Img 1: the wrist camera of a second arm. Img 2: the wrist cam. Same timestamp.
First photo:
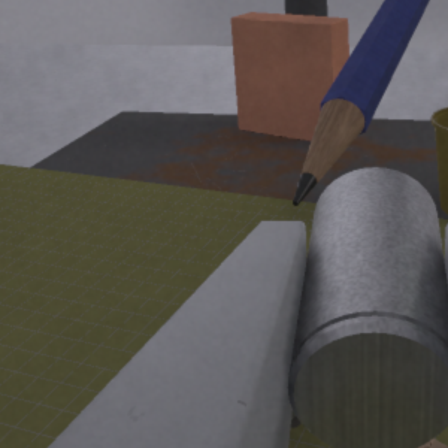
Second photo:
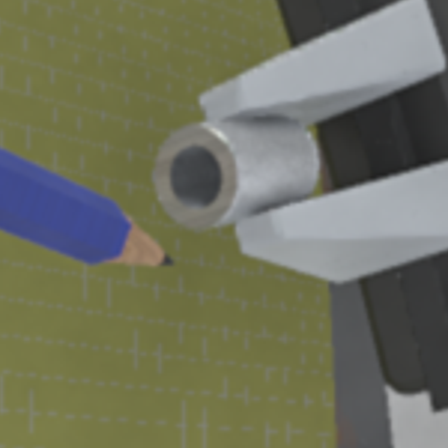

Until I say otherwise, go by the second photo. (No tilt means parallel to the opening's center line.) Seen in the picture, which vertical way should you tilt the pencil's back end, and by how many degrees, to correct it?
Down, 17°
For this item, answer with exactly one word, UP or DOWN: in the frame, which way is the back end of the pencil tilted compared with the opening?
UP
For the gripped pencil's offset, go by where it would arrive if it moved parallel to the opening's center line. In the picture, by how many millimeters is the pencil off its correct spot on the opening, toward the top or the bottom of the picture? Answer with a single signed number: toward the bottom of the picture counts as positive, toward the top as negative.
+13.1 mm
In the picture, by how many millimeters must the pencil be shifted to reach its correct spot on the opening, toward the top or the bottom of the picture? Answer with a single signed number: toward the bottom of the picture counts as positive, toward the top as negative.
-13.1 mm
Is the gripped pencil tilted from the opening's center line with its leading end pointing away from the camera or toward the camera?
away
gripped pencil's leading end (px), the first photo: (295, 203)
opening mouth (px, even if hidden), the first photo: (375, 220)
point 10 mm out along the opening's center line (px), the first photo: (375, 182)
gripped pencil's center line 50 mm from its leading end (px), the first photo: (381, 47)
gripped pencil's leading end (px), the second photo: (171, 262)
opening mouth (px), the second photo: (195, 177)
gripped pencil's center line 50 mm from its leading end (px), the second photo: (6, 192)
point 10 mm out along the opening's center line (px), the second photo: (163, 182)
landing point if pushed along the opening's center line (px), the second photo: (200, 255)
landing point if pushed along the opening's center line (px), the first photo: (288, 238)
